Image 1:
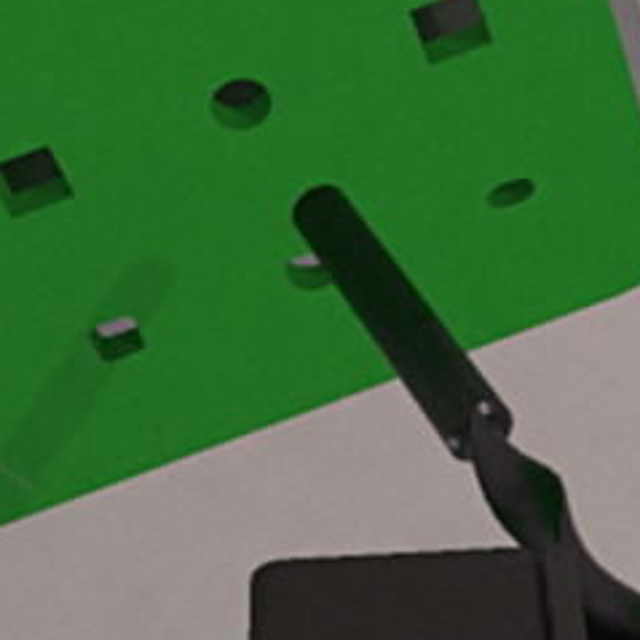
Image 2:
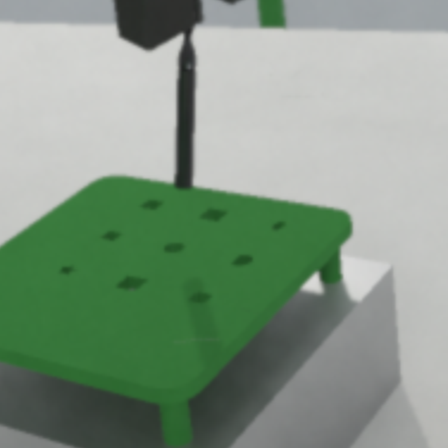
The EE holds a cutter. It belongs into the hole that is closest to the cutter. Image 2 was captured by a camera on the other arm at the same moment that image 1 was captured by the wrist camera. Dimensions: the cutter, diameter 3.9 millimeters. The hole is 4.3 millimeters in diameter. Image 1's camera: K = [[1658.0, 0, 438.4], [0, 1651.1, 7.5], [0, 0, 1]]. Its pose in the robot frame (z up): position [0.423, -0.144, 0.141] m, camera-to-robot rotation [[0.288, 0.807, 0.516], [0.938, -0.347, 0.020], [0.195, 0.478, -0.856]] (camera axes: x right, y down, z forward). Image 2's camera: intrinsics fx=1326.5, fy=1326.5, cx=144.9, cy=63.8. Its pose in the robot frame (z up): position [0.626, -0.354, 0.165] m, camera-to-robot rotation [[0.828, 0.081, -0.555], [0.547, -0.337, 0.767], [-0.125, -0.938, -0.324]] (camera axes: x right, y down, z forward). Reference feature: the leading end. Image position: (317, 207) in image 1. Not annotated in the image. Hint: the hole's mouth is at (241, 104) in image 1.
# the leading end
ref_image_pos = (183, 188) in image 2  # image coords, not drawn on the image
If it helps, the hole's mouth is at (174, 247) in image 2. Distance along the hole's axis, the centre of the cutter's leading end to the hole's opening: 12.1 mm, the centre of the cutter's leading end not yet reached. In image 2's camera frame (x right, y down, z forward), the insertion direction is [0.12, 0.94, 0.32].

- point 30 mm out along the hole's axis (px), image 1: (292, 394)
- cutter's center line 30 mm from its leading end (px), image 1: (534, 506)
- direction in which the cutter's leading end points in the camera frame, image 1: [-0.42, -0.39, 0.82]
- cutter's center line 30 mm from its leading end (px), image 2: (187, 40)
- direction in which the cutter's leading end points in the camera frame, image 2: [-0.02, 0.99, 0.14]
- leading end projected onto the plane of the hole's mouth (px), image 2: (190, 241)
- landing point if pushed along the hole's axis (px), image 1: (294, 108)
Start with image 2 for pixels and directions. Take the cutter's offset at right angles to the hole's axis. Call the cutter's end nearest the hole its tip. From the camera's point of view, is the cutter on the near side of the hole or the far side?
The far side.
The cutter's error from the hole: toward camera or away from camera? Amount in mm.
Away from camera, 2 mm.
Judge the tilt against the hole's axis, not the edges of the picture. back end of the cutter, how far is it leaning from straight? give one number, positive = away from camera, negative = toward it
+10.8°
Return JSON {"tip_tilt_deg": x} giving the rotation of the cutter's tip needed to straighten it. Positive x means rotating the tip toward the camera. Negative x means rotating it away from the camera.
{"tip_tilt_deg": -10.8}
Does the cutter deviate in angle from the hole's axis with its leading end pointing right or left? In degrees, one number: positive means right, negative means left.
-8.6
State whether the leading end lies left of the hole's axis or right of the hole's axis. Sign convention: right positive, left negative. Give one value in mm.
3
